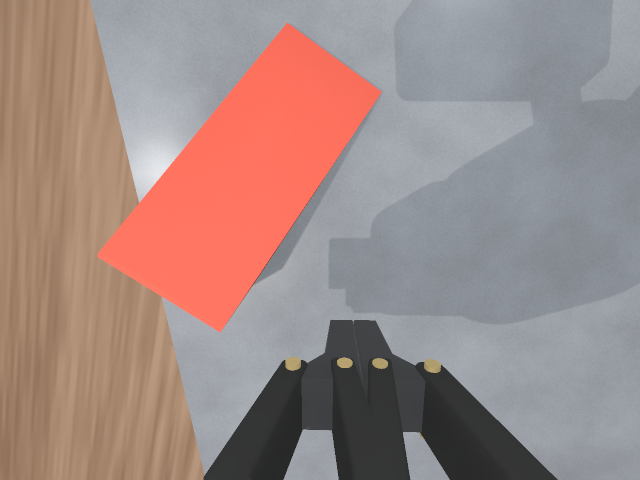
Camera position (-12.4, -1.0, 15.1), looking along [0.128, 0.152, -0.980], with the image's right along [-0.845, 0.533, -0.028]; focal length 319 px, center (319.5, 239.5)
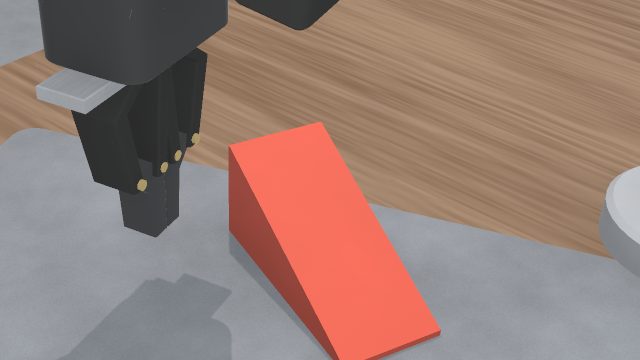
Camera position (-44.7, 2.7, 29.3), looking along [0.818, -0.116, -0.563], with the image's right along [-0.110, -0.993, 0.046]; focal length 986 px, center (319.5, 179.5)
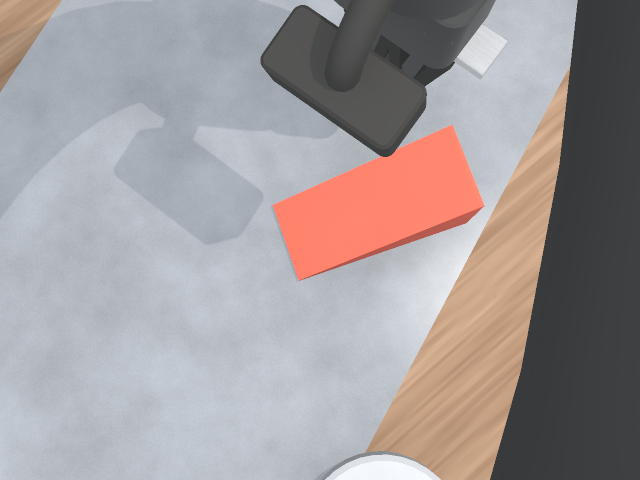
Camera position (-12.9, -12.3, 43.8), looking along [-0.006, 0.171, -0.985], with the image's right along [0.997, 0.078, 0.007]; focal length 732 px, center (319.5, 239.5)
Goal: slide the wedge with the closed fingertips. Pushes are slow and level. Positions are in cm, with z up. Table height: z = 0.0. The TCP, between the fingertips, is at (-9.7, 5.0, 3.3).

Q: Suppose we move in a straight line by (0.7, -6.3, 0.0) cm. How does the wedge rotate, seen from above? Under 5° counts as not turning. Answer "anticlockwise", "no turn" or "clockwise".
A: no turn

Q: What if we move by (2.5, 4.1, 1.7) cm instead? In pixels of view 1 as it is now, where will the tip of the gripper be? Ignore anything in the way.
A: (355, 476)

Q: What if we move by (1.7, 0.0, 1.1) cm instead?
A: (315, 376)
